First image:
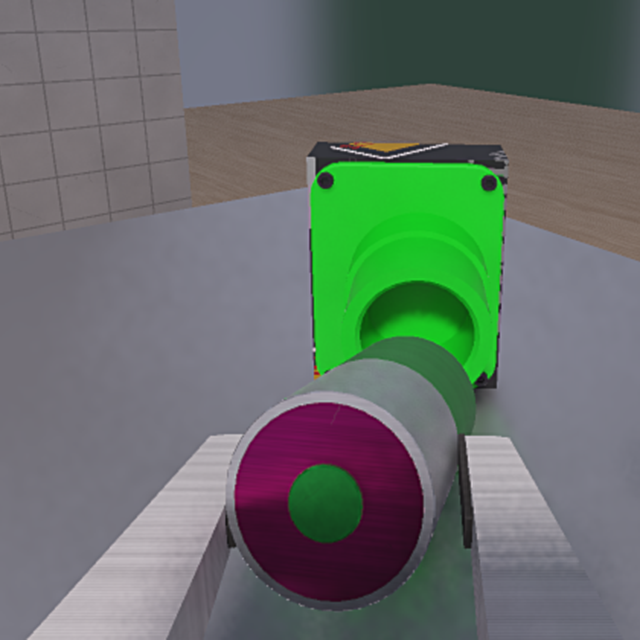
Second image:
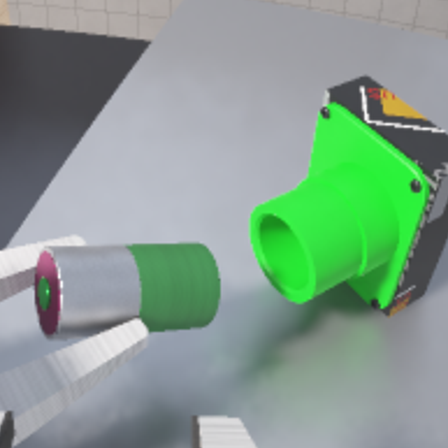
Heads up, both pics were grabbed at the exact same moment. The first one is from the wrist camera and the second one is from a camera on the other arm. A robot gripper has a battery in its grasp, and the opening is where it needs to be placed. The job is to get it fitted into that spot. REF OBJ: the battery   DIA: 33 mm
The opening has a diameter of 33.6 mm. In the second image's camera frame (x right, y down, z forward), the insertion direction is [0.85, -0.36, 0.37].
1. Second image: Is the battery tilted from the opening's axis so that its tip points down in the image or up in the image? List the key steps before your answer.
Tip at x=198, y=285
50 mm back along its center line: x=76, y=292
If it were straight, that would be at x=83, y=339
The difference has a component of 45.5 px up in the image
At about 2.79 px/mm, that's 45.5 / 2.79 = 16.3 mm
Its back end leans asin(16.3 / 50) = 19° that way, so its tip points down in the image
Answer: down

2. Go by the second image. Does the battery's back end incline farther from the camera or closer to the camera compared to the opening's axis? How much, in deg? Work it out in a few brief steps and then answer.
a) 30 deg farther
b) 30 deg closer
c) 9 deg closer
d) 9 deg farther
If it were straight, the battery would be seen about 69° from end-on
It's seen about 60° from end-on
Its back end leans 69 - 60 = 9° closer to the camera, so its tip points farther from the camera
Answer: c

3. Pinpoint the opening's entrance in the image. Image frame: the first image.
x=417, y=338

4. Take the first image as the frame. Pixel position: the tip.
x=406, y=405

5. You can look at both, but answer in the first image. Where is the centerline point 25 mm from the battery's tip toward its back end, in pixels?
x=382, y=435

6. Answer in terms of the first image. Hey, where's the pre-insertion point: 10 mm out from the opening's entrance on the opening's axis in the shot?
x=417, y=355

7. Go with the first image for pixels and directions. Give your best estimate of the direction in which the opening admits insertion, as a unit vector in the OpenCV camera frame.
[-0.02, -0.30, 0.95]

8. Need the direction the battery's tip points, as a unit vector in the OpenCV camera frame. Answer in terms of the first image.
[0.15, 0.03, 0.99]

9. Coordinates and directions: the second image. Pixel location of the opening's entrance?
x=280, y=254

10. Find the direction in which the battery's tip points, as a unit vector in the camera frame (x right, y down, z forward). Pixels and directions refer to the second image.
[0.89, 0.00, 0.46]

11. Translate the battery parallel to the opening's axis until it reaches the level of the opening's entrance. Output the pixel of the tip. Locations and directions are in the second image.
x=278, y=246

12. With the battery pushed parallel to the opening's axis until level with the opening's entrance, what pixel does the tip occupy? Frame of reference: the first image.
x=409, y=331
